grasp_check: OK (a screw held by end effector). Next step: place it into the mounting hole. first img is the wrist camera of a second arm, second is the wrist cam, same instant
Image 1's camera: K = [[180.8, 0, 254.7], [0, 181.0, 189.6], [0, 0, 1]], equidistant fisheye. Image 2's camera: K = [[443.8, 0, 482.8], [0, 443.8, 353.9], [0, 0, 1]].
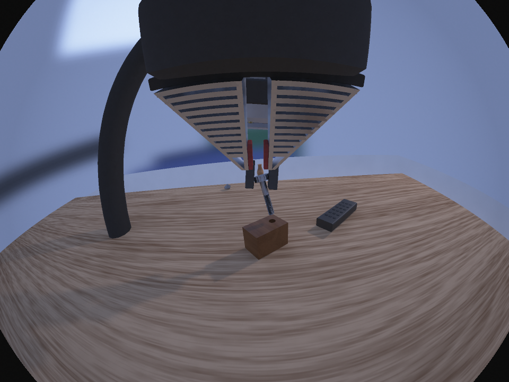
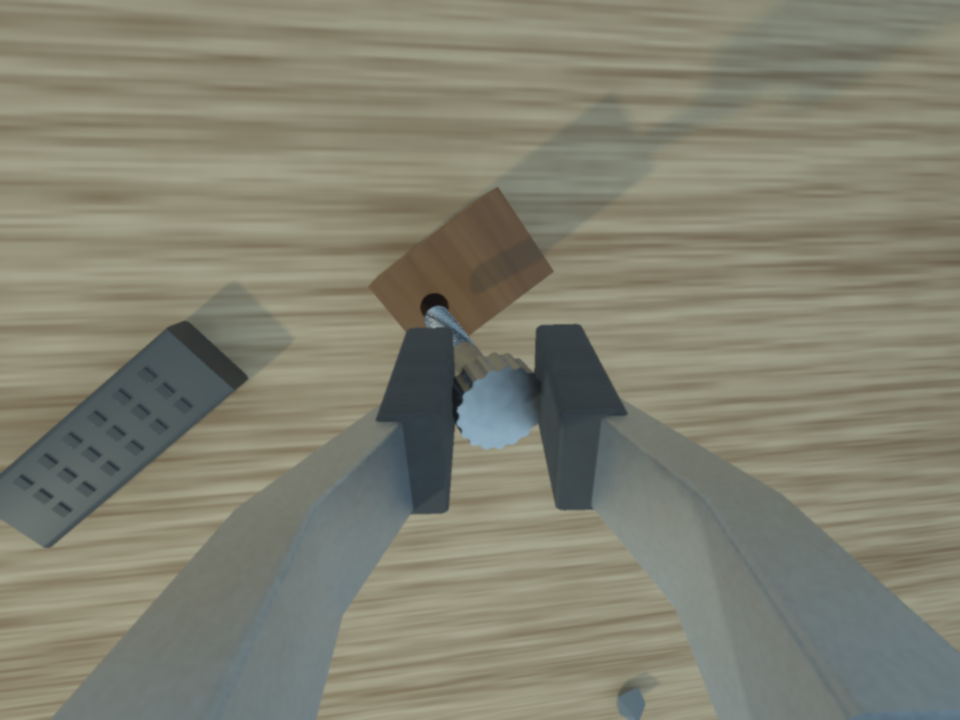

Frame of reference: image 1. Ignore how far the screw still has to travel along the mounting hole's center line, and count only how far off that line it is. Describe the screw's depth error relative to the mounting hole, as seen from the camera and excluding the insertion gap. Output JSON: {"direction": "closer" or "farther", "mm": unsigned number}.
{"direction": "farther", "mm": 2}
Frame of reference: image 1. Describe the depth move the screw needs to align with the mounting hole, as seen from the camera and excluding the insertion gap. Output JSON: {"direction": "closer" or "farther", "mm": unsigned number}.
{"direction": "closer", "mm": 2}
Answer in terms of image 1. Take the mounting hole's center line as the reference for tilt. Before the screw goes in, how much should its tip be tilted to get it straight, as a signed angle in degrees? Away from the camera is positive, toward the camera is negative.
+10°
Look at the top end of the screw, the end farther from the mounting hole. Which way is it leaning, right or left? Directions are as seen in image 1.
Left
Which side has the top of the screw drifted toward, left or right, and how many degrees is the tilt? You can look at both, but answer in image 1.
Left, 12°
